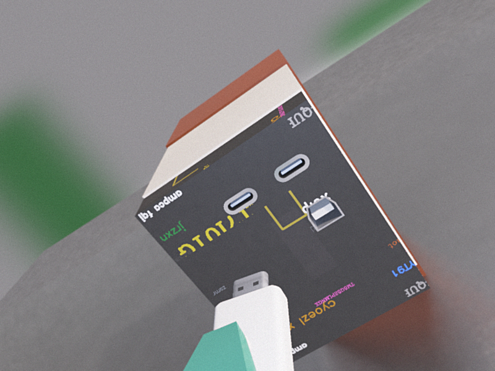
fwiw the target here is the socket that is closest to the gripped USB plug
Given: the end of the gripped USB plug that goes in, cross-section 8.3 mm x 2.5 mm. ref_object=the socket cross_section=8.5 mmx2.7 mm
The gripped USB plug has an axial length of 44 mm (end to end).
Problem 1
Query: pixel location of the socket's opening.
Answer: (240, 201)
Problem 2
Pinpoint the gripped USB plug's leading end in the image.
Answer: (250, 278)
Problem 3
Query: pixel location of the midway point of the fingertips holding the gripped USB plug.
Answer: (247, 369)
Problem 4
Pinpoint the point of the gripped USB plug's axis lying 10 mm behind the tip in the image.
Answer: (250, 313)
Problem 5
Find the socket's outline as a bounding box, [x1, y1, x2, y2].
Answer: [227, 191, 253, 210]
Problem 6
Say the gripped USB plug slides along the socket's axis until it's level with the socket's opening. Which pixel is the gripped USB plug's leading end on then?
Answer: (249, 212)
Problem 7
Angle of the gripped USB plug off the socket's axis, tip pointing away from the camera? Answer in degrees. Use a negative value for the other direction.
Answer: -11
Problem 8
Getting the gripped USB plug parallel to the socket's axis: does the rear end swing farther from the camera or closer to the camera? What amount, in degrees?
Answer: 11° closer
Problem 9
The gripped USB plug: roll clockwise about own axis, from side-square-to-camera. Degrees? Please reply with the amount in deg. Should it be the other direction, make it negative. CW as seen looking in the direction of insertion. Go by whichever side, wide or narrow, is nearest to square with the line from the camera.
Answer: -26
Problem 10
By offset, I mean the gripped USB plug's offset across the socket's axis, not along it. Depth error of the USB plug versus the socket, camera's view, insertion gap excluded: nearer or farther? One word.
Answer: farther
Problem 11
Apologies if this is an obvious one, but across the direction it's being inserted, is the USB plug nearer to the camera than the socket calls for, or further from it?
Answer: further
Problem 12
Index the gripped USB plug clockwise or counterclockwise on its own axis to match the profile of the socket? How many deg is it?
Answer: 9° counterclockwise
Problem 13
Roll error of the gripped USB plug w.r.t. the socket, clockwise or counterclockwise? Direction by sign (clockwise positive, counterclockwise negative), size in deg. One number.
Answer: +9
